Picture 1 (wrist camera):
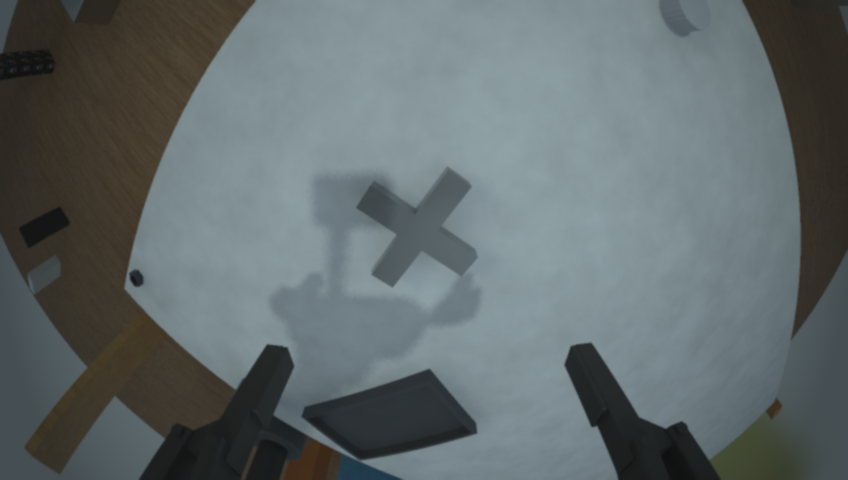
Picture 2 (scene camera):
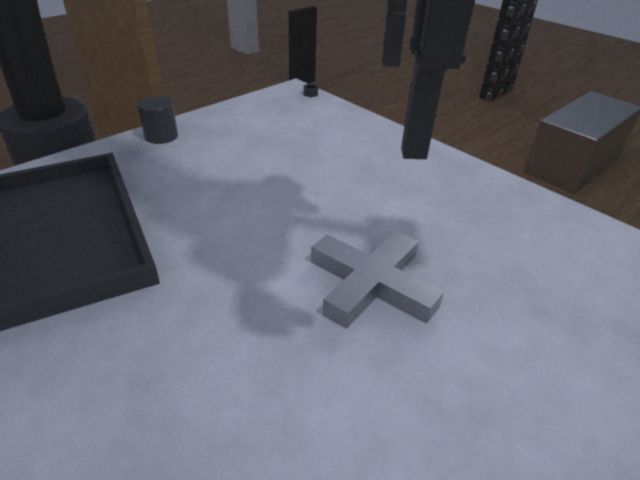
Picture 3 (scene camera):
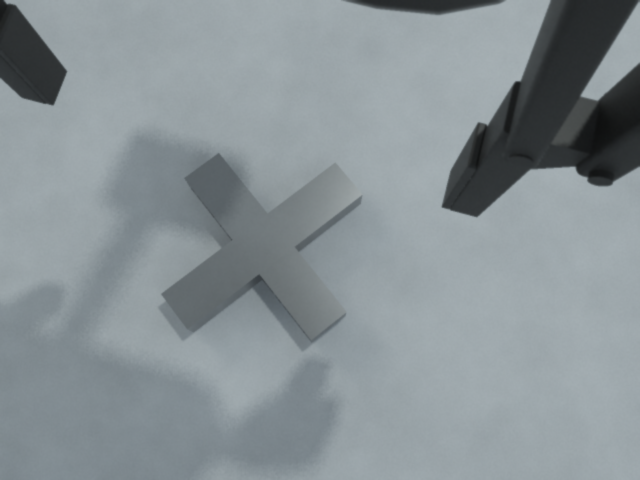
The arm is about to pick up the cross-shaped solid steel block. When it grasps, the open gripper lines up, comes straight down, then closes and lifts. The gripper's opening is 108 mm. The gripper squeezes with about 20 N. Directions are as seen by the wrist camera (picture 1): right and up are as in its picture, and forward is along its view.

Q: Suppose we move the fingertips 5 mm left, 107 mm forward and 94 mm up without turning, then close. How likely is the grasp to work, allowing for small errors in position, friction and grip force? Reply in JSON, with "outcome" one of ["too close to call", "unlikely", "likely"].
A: {"outcome": "unlikely"}

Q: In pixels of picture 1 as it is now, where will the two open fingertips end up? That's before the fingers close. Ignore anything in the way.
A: (345, 173) and (495, 171)

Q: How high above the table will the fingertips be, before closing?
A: 12 mm

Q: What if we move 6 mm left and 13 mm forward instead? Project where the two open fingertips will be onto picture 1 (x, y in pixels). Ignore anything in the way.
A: (290, 345) and (541, 346)

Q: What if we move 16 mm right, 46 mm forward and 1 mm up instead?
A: (355, 325) and (557, 321)

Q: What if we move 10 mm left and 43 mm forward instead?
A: (306, 326) and (513, 328)

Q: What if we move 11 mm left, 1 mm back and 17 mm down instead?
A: (272, 392) and (537, 398)
